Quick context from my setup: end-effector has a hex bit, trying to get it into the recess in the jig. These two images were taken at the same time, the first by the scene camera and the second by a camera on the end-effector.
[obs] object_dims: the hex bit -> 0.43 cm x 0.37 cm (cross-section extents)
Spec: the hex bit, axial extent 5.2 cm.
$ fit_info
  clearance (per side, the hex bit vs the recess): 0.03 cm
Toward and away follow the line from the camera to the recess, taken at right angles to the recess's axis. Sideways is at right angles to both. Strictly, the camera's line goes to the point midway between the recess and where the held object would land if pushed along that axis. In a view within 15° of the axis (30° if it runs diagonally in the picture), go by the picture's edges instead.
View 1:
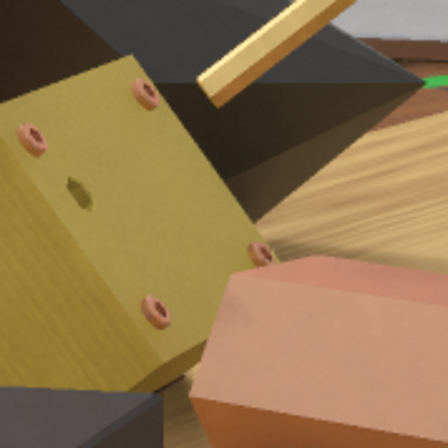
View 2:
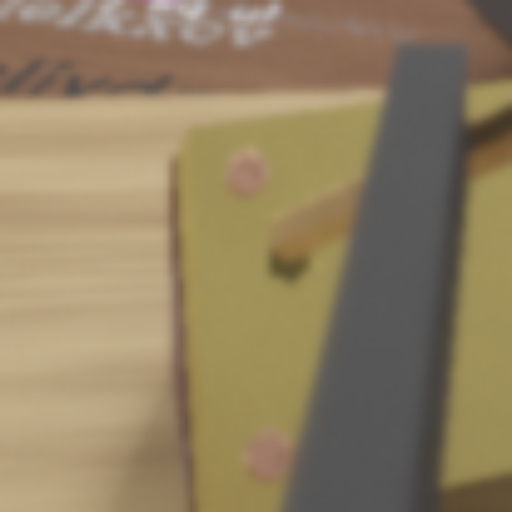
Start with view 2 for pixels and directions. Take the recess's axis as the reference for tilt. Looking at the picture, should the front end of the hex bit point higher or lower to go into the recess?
higher

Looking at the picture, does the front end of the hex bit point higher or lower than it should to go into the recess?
lower

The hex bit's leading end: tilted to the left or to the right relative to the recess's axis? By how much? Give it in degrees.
Left, 16 degrees

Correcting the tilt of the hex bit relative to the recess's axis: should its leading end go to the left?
No
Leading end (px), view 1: [207, 93]
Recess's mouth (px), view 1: [81, 194]
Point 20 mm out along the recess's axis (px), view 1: [207, 95]
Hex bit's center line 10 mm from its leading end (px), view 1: [276, 39]
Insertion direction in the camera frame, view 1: [-0.73, 0.52, 0.44]
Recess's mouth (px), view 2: [290, 257]
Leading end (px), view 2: [288, 236]
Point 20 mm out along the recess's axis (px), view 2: [318, 231]
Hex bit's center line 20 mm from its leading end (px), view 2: [390, 188]
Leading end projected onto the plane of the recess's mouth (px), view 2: [261, 262]
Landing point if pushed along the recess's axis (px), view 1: [72, 199]
